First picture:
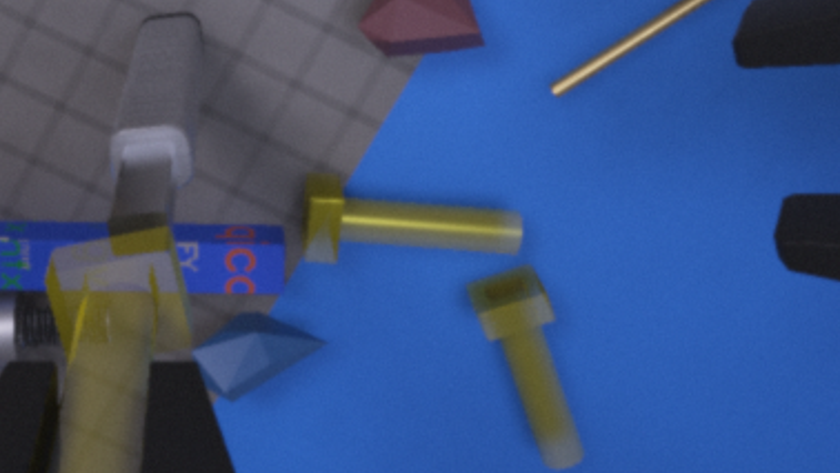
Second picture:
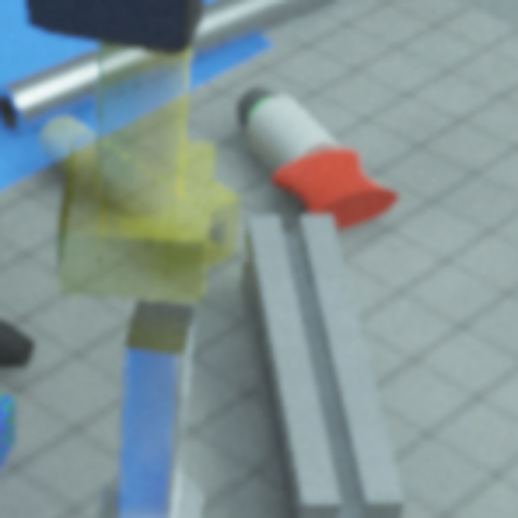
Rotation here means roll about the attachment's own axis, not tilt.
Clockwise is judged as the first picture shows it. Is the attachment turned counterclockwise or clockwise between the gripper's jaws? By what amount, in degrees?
Counterclockwise, 12°
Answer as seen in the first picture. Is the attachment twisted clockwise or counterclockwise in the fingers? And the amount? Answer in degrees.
Counterclockwise, 12°
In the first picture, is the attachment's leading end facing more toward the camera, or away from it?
Away
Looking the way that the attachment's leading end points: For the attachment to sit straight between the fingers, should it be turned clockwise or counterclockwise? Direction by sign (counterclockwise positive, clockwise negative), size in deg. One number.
-12
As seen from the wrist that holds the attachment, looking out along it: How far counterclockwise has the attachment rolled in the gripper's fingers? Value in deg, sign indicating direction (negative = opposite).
12
